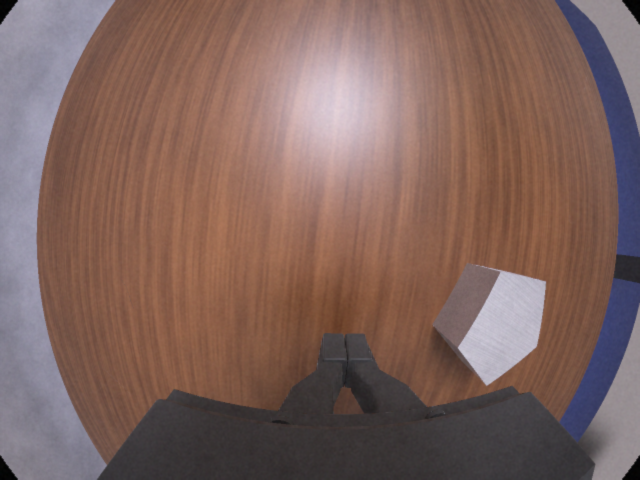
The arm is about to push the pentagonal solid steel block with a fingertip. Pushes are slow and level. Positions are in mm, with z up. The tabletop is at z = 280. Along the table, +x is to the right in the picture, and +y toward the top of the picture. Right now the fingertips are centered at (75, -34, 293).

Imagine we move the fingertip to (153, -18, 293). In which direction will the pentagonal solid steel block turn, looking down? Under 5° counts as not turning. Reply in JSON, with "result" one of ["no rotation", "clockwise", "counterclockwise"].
{"result": "clockwise"}
